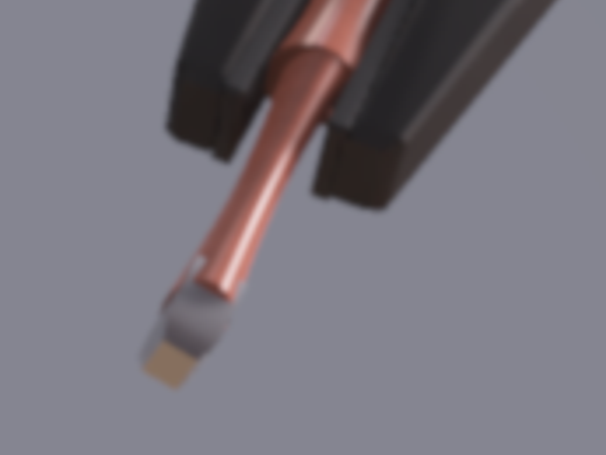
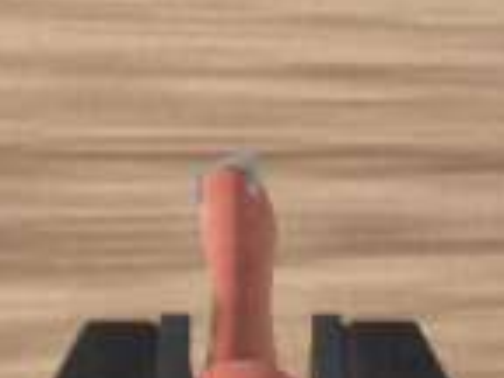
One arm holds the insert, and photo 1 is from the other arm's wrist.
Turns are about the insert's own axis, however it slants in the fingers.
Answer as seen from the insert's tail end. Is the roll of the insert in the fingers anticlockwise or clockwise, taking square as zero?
anticlockwise
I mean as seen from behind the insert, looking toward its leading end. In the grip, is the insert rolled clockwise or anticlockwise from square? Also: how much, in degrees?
anticlockwise, 16 deg
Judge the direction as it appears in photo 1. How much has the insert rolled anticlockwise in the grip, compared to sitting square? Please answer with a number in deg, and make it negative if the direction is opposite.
-16
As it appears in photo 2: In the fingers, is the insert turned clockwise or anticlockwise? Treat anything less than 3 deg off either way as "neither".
anticlockwise
